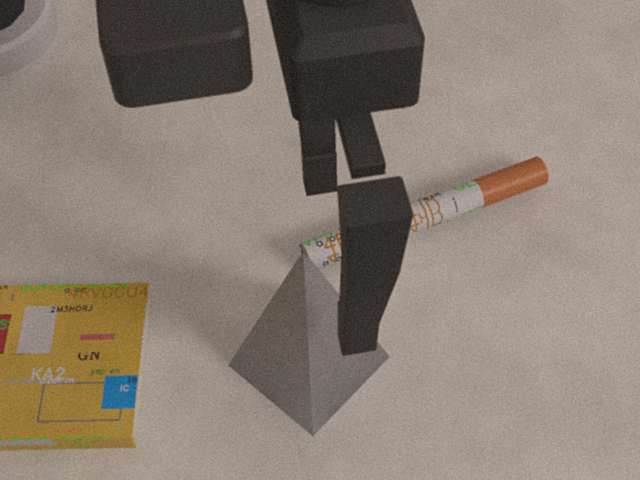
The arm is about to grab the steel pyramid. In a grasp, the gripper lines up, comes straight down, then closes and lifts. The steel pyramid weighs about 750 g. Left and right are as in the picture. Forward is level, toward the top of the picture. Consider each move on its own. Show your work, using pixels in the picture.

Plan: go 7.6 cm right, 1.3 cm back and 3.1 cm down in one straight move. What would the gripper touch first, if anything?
Path of the gripper's tip: (337, 259) to (506, 320)
Height above the table: 7.1 cm to 4.0 cm
Nothing is in the way.
Answer: Nothing

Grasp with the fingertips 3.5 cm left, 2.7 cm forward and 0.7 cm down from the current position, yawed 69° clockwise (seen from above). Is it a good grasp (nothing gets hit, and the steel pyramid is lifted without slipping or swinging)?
Open fingertips: (188, 254) and (328, 186)
Their height above the table: 6.4 cm
Way in: clear.
Between the pads: nothing. They close 2.6 cm to the side of it.
Answer: No.
